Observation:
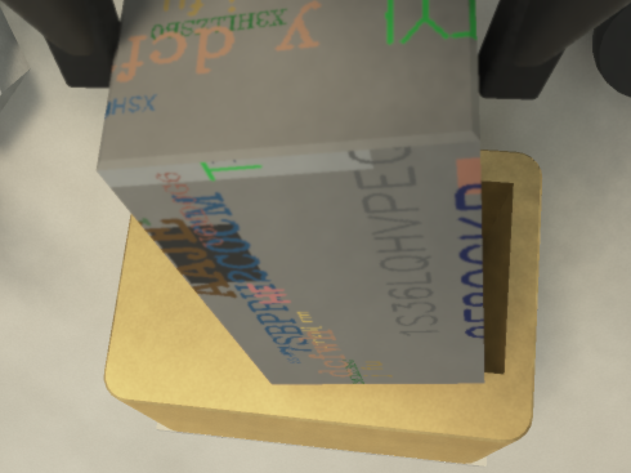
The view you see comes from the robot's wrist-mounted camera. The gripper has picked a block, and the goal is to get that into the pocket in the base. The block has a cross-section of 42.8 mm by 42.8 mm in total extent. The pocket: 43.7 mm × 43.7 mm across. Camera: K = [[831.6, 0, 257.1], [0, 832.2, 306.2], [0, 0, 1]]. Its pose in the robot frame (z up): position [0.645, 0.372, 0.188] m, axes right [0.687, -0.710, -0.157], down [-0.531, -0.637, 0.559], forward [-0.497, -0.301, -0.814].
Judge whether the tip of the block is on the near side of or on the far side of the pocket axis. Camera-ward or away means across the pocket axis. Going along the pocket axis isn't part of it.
Near side
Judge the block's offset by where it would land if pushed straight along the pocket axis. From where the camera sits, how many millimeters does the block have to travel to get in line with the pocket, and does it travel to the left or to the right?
5.7 mm, to the right
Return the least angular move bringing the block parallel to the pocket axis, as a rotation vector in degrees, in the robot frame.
[9, 0, -7]
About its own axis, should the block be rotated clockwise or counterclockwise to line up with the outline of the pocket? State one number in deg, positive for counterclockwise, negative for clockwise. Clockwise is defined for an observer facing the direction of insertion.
-4.1
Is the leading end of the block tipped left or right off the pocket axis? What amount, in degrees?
10.1 deg right
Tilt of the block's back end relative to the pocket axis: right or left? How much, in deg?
10.1 deg left
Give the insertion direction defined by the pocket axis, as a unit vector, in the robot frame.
[-0.54, -0.52, -0.66]
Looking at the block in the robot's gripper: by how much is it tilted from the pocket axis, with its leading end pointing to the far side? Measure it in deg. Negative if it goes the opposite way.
-5.2
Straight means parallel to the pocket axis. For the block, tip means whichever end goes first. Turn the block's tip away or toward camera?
away
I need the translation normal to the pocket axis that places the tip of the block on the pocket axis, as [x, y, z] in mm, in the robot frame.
[7.9, -1.3, -5.5]
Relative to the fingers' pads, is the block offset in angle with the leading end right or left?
Right
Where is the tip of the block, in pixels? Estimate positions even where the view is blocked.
[376, 287]
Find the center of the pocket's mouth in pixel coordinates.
[407, 267]
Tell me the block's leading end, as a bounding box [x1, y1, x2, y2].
[276, 195, 480, 382]
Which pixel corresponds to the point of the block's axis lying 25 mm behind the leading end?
[360, 235]
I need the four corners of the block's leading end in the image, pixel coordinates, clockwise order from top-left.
[287, 207], [474, 195], [480, 380], [276, 382]
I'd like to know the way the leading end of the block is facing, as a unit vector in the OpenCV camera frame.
[0.25, 0.37, 0.90]
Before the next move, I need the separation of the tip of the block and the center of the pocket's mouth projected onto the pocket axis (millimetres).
6.8
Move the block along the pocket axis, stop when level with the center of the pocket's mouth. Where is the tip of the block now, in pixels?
[375, 296]
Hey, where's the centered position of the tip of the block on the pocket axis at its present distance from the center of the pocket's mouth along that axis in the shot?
[410, 257]
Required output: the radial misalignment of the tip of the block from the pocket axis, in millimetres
9.7
